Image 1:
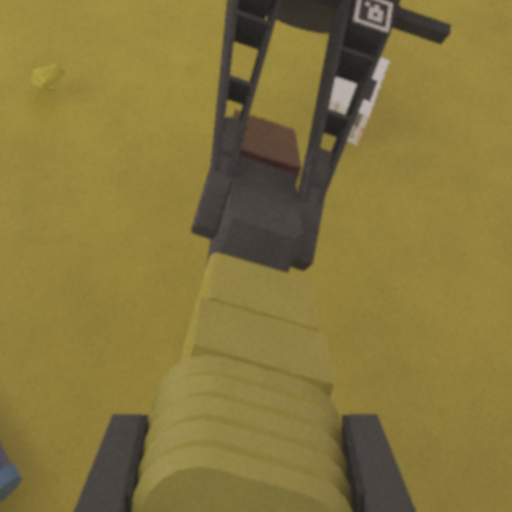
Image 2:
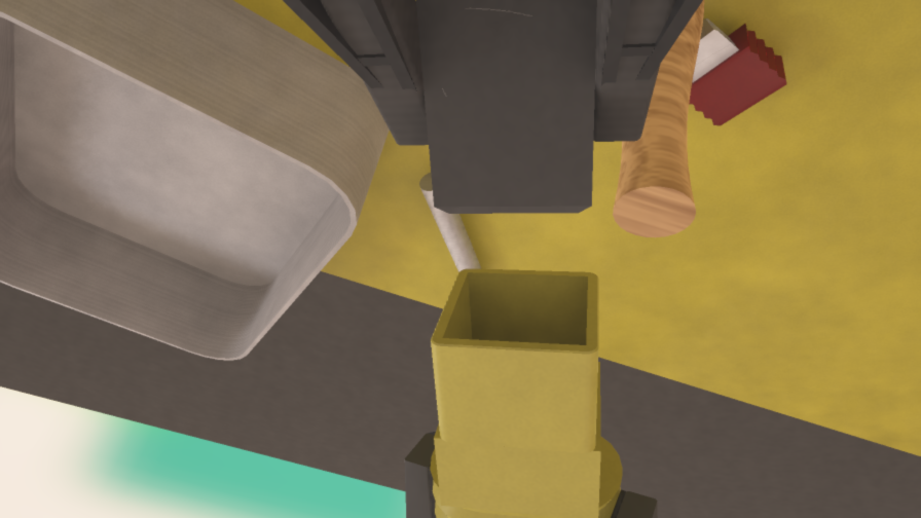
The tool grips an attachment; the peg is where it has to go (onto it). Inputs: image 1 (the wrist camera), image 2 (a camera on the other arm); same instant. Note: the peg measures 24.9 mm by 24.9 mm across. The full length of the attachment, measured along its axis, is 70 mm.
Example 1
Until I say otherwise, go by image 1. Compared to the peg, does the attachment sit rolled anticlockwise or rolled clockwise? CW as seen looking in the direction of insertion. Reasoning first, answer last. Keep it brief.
Across its leading end, its midline runs from (196, 300) to (300, 330)
Matched to the peg, that would run from (197, 298) to (299, 333)
So it's rolled about 3° anticlockwise
Answer: Anticlockwise
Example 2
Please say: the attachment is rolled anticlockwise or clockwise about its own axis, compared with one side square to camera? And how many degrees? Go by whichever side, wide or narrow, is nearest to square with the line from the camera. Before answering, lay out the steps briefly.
Across its leading end, its midline runs from (196, 300) to (300, 330)
Square to the camera, that would run from (194, 314) to (302, 317)
So it's rolled about 15° clockwise
Answer: 15° clockwise
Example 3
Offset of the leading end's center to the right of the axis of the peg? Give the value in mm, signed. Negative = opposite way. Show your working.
Leading end at (248, 315), peg at (253, 258)
Gap along the axis ≈ 25.4 mm
Pushed straight on, it lands at (249, 268)
Its miss has a component of 4.0 px to the left
Scale that way ≈ 3.14 px/mm
Offset = 4.0 / 3.14 = 1.3 mm
Answer: -1.3
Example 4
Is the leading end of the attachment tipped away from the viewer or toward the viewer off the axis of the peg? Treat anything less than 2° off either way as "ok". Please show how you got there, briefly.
If it were straight, the attachment would be seen about 31° from end-on
It's seen about 31° from end-on
Its rear end leans 31 - 31 = 0°
Answer: ok
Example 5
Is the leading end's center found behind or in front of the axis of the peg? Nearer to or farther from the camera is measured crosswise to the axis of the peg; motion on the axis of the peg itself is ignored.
Behind
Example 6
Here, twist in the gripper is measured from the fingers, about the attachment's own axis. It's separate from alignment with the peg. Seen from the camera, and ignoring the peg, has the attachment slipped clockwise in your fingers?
Yes
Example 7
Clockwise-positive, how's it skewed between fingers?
+16°
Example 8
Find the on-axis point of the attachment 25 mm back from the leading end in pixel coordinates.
(247, 375)
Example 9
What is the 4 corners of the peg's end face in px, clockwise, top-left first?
(233, 217), (295, 238), (273, 299), (211, 277)
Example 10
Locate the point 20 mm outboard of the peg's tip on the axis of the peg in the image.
(253, 293)
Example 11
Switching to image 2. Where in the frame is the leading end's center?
(520, 304)
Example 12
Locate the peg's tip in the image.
(516, 190)
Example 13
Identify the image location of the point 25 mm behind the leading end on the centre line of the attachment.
(523, 405)
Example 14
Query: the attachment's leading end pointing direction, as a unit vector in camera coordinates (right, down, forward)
[-0.06, -0.90, -0.42]
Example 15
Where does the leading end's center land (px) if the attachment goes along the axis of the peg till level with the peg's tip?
(517, 183)
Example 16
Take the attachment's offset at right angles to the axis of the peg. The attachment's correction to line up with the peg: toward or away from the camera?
Toward
